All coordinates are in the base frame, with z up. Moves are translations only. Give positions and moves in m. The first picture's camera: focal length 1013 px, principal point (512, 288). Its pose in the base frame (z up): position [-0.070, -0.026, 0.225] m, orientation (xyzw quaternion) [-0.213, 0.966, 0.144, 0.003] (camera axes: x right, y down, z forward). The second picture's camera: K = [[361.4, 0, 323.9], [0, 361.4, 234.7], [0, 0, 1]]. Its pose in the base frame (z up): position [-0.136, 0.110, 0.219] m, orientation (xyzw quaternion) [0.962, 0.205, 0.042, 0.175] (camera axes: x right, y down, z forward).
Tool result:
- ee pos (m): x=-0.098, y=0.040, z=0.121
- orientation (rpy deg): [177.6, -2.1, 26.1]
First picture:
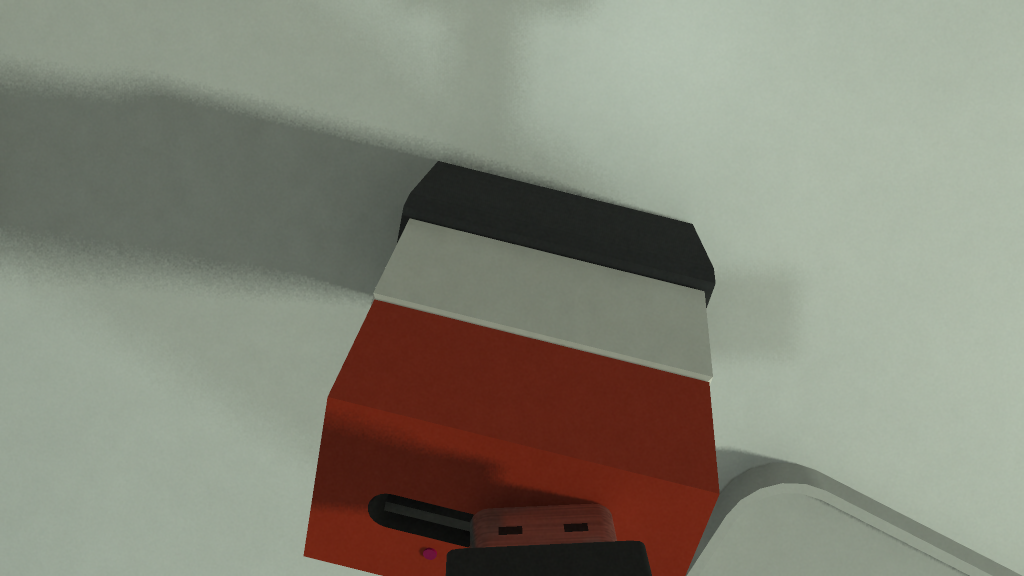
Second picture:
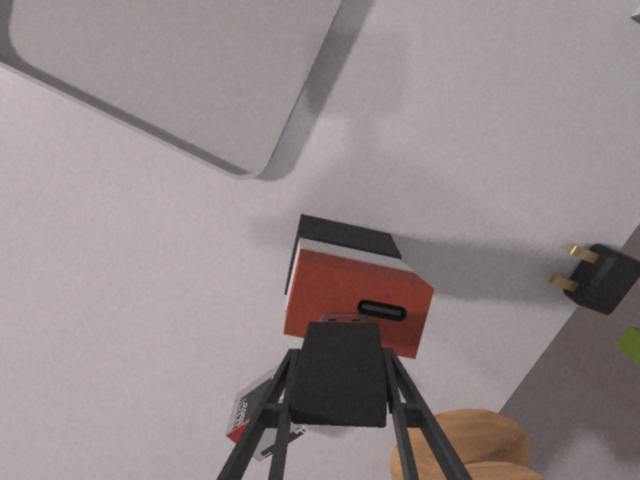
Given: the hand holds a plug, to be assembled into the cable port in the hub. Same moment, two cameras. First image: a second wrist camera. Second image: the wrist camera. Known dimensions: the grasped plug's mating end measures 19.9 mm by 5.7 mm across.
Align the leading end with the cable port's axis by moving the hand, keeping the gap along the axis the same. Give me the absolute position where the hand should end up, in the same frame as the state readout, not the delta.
x=-0.085, y=0.049, z=0.120
